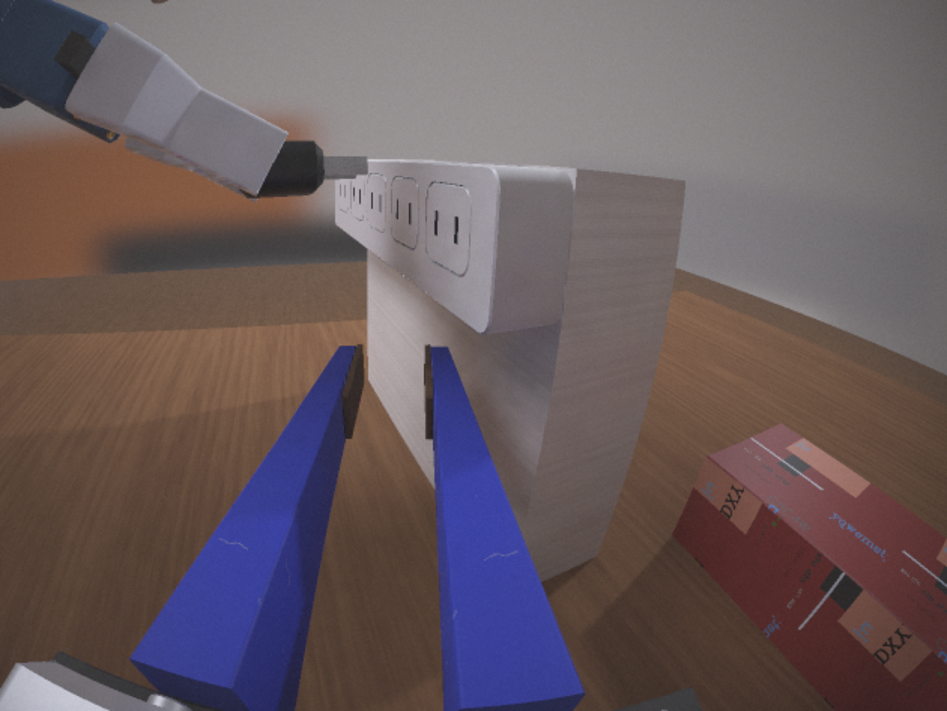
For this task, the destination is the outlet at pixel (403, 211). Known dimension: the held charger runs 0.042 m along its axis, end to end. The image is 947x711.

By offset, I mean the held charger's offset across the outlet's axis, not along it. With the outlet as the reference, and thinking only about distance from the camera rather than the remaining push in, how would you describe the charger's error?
Further from the camera than the target

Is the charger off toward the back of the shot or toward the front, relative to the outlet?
Toward the back

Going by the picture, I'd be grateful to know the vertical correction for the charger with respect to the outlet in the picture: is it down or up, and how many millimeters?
Down, 15.0 mm

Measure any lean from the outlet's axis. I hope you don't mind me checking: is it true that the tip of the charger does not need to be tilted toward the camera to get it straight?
No

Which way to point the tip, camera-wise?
Toward the camera.

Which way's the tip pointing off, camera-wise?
Away from the camera.
